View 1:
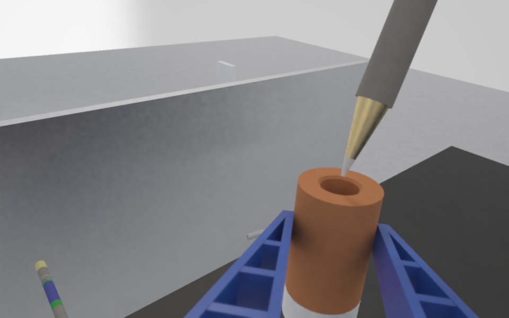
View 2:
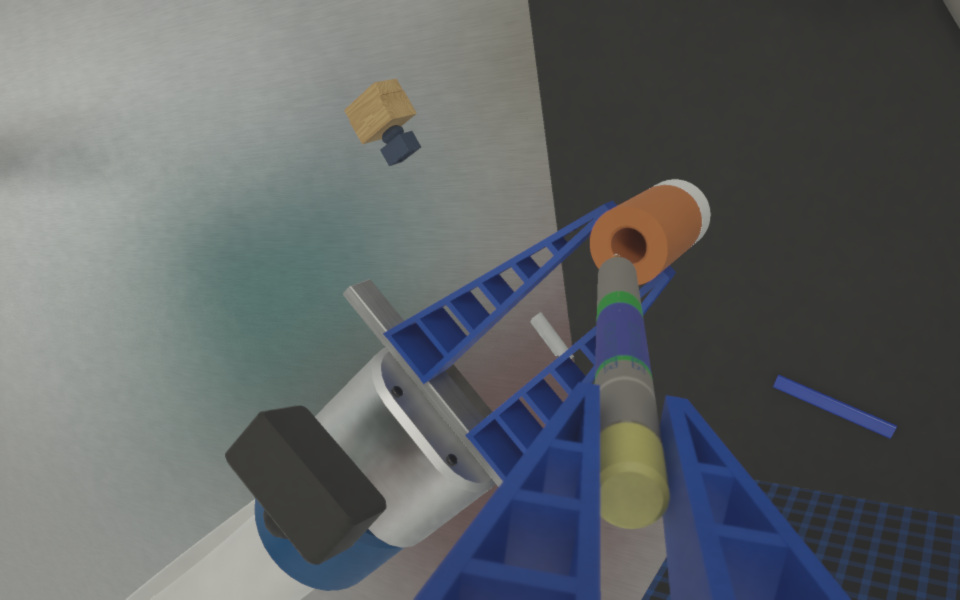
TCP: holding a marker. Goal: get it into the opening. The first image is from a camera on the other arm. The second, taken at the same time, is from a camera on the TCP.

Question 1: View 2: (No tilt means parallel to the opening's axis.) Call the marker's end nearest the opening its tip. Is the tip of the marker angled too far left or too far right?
Too far left

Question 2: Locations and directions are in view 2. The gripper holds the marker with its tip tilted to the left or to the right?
The tip is tilted to the left.

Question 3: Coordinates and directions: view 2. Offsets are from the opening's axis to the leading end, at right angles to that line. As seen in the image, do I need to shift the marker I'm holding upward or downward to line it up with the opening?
upward

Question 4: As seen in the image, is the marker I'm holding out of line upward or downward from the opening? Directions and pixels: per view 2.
downward
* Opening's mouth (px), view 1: [340, 184]
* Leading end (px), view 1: [342, 176]
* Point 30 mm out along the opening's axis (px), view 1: [356, 89]
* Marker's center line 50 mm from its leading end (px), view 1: [410, 12]
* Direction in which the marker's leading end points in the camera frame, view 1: [-0.35, 0.93, 0.13]
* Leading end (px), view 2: [616, 255]
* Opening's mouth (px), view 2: [627, 246]
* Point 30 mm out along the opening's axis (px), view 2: [591, 271]
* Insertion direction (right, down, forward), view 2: [0.51, -0.30, 0.81]
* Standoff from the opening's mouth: 4.4 mm
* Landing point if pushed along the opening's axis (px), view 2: [621, 252]
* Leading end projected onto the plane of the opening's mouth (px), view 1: [340, 189]

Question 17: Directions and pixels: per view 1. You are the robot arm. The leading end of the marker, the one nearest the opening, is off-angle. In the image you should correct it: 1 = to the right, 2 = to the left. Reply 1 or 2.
1

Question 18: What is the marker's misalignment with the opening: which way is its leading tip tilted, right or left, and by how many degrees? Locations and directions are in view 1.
Left, 12 degrees
